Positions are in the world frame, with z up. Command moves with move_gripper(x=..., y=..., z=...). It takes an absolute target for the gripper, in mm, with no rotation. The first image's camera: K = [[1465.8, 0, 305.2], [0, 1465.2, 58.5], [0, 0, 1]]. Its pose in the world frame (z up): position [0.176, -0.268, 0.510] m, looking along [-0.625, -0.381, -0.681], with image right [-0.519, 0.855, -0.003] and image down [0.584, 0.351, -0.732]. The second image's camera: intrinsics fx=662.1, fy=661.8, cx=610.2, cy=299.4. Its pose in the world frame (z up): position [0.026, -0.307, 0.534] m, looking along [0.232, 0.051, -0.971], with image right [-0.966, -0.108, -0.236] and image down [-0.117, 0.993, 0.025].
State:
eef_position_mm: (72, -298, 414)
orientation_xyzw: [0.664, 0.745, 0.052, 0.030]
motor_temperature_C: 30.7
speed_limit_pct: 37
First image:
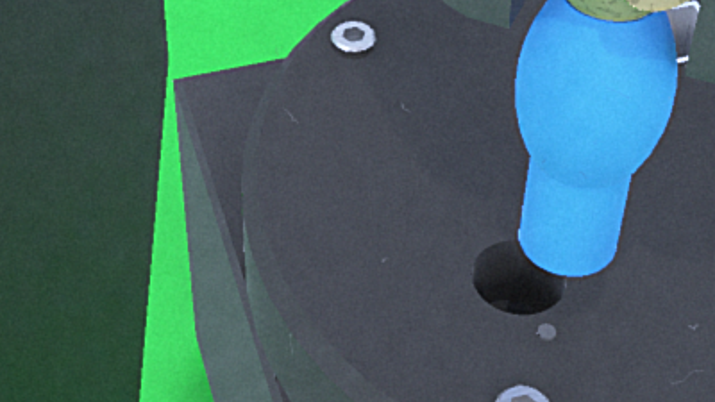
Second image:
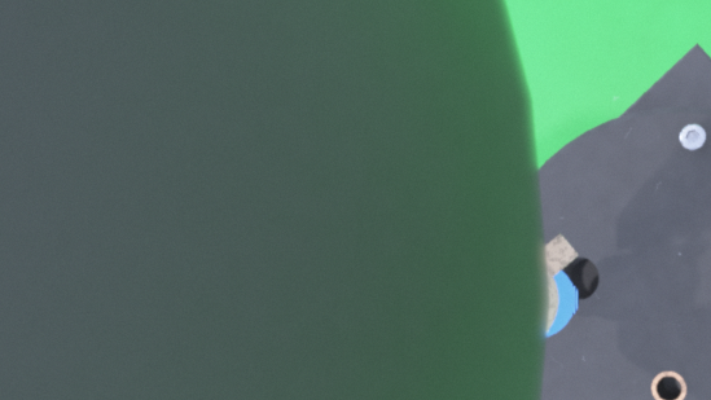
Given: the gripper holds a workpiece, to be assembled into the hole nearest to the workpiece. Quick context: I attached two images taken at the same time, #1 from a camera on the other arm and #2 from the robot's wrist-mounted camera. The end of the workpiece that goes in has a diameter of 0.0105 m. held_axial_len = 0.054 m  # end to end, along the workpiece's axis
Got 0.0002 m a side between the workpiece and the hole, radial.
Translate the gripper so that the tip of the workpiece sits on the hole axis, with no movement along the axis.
move_gripper(x=71, y=-303, z=414)
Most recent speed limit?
37%
